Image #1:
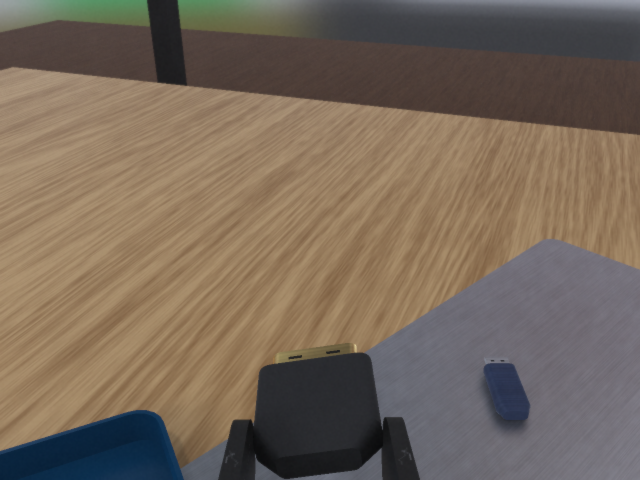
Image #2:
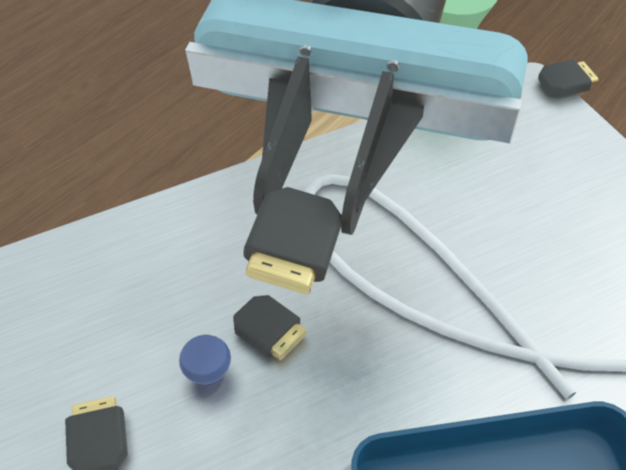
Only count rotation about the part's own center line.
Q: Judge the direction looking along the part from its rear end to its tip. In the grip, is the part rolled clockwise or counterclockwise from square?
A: counterclockwise

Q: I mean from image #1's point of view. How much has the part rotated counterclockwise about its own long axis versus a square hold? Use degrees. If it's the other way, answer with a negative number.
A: 8

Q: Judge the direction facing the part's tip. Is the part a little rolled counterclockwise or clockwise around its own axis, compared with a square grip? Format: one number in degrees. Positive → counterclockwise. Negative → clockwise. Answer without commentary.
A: -8

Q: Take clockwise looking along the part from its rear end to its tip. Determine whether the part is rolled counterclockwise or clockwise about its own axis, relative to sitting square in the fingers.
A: counterclockwise
